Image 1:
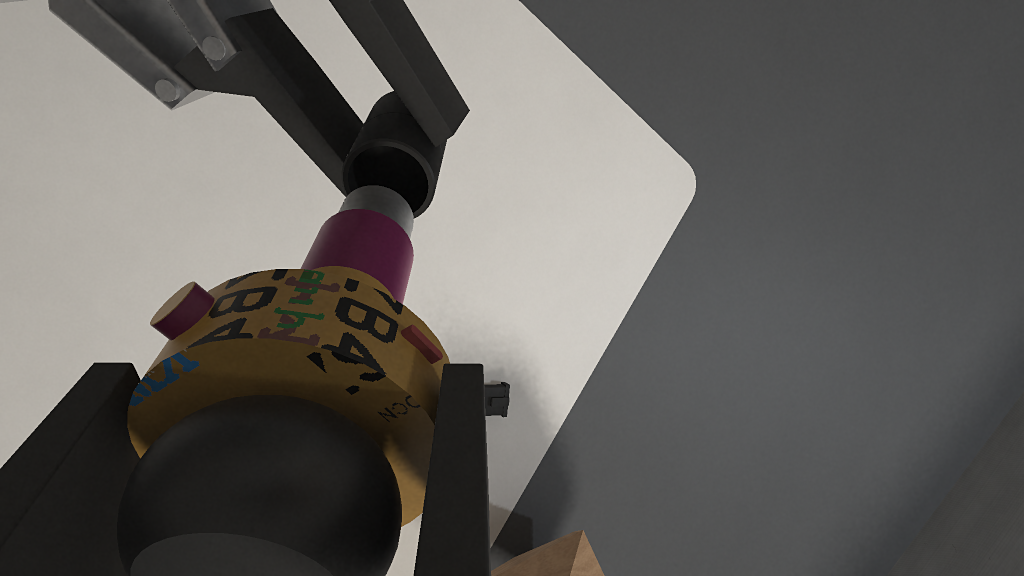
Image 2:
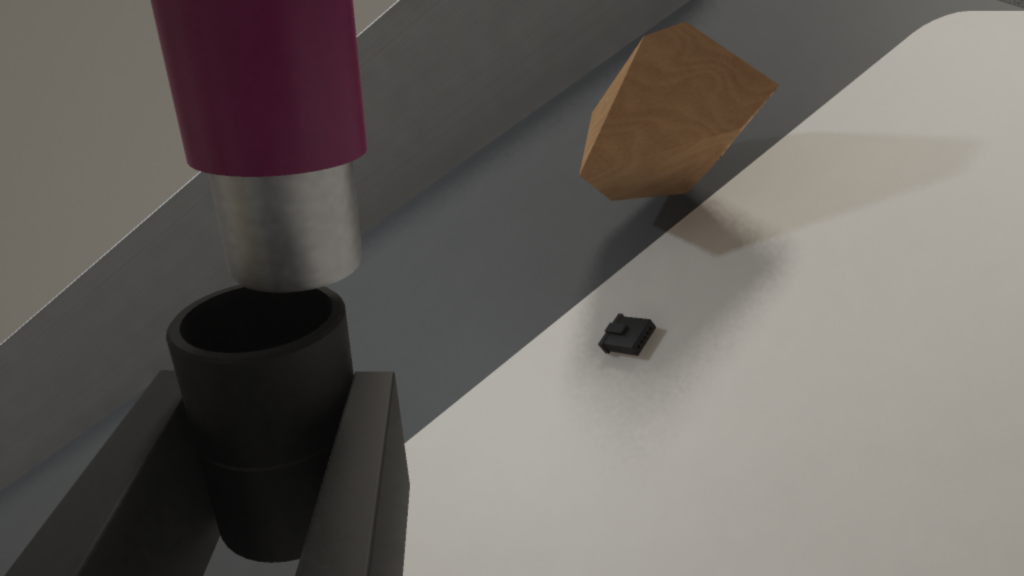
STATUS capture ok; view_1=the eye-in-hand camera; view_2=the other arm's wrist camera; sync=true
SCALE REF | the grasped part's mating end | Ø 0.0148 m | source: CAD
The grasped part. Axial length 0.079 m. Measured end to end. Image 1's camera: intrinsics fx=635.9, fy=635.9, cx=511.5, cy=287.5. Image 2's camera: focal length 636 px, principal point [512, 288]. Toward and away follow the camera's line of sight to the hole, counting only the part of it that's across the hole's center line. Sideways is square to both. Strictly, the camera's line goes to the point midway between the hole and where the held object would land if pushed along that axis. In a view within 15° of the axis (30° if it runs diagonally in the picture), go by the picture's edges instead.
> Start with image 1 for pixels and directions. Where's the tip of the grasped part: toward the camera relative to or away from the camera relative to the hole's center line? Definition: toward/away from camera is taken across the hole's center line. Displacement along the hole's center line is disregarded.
away
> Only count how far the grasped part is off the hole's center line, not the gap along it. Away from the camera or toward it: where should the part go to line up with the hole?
Toward it
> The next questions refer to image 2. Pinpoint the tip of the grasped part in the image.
[298, 265]
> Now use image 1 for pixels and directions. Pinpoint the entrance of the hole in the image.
[388, 183]
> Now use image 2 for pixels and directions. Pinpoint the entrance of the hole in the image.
[258, 314]
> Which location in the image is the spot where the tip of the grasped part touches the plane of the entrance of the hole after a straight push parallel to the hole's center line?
[304, 302]
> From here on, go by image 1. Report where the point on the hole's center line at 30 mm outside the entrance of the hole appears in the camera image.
[358, 265]
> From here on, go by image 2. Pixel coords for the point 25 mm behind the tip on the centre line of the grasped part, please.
[261, 33]
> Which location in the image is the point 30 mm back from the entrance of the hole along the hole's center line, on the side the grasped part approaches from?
[203, 34]
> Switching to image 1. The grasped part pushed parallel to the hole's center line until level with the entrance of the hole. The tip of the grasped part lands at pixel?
[382, 204]
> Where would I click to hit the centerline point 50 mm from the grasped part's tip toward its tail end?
[313, 392]
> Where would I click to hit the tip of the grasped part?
[378, 216]
